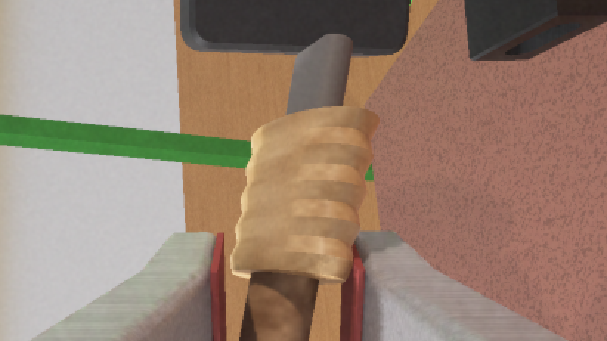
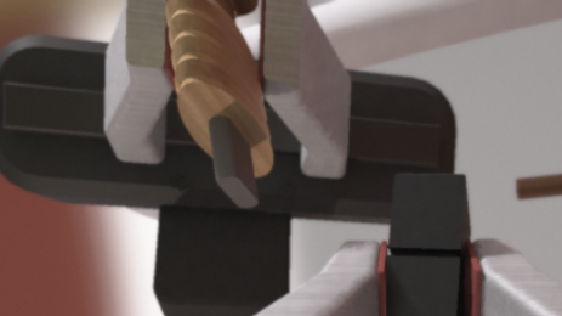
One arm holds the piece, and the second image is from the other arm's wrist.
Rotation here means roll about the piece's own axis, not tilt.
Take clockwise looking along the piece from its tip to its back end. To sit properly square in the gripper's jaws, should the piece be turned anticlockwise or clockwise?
Clockwise
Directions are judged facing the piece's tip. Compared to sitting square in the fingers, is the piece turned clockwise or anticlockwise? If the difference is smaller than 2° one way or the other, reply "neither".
Anticlockwise
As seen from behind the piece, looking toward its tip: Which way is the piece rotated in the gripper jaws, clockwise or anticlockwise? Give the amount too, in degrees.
20° clockwise
